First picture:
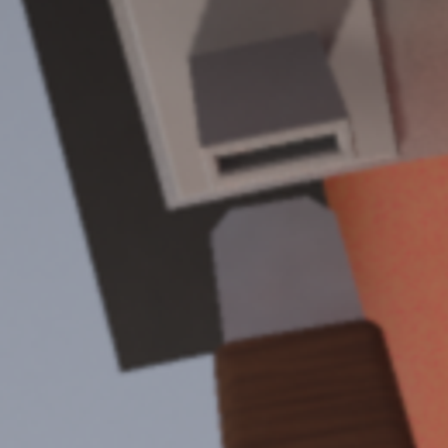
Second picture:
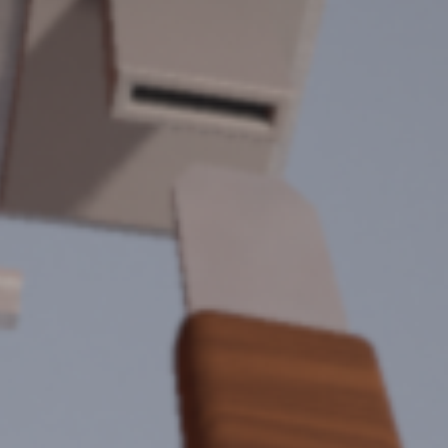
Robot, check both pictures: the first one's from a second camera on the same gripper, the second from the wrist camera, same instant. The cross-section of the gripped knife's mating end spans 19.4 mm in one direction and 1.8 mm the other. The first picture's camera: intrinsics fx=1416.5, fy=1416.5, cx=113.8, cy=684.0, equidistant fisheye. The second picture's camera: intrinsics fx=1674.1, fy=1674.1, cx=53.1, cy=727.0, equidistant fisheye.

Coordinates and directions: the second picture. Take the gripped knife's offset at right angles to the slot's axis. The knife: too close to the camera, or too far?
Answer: Too far
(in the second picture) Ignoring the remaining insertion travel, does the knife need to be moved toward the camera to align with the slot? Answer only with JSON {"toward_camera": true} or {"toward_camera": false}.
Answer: {"toward_camera": true}
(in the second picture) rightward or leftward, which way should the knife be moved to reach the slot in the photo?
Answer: leftward
